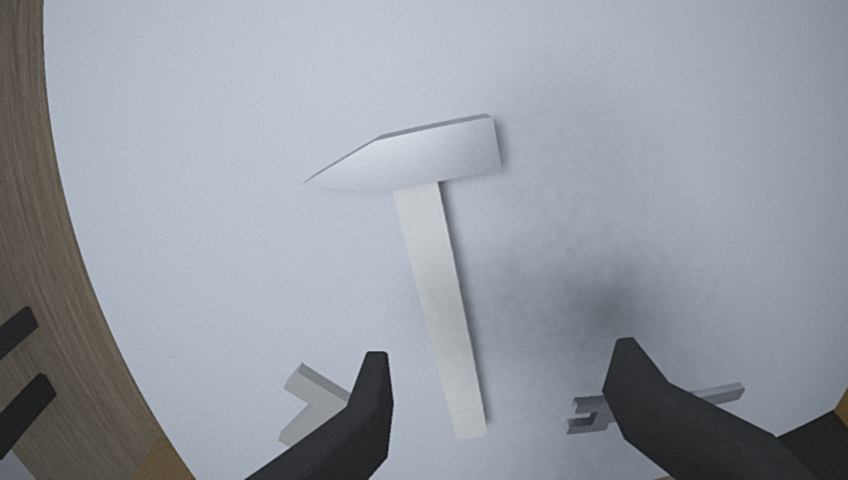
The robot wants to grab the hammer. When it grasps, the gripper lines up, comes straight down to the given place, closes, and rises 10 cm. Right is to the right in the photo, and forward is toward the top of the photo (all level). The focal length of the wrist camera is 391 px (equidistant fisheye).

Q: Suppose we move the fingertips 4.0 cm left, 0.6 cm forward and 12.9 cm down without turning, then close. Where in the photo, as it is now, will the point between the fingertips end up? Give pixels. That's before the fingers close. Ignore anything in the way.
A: [400, 215]

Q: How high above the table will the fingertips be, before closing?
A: 1.4 cm

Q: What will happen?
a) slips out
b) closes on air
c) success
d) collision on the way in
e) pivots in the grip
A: c

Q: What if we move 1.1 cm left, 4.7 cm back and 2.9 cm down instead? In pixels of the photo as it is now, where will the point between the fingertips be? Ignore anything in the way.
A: [457, 413]

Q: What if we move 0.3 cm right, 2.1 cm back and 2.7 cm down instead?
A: [496, 370]

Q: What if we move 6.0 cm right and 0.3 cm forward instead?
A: [678, 354]
